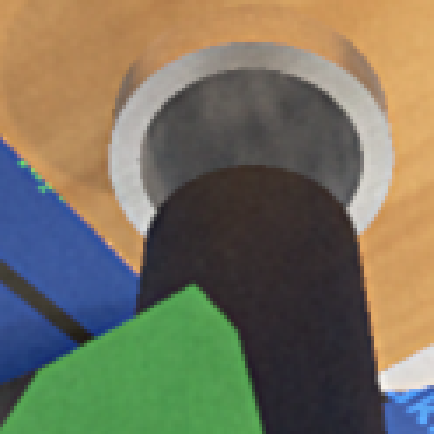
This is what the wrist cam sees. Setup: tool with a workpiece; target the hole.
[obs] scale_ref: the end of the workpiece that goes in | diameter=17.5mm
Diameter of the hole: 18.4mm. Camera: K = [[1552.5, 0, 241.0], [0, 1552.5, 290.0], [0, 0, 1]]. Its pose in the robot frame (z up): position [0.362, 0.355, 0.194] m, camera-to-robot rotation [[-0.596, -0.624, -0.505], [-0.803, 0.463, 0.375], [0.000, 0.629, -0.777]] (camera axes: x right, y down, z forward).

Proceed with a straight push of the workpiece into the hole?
Yes. It's lined up and straight, so guide it straight in.

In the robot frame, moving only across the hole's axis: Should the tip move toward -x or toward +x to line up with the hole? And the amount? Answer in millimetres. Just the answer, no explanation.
0.1 mm -x

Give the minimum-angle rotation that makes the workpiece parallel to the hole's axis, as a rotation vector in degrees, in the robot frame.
[0, 0, 0]

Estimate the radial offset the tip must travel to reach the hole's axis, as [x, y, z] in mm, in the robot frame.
[-0.1, 0.0, 0.0]
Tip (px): [251, 254]
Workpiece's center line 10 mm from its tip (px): [252, 340]
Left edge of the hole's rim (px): [139, 166]
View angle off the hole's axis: 34°
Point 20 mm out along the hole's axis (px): [252, 323]
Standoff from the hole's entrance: 12.0 mm
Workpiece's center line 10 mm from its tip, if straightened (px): [252, 340]
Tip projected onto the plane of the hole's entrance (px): [250, 164]
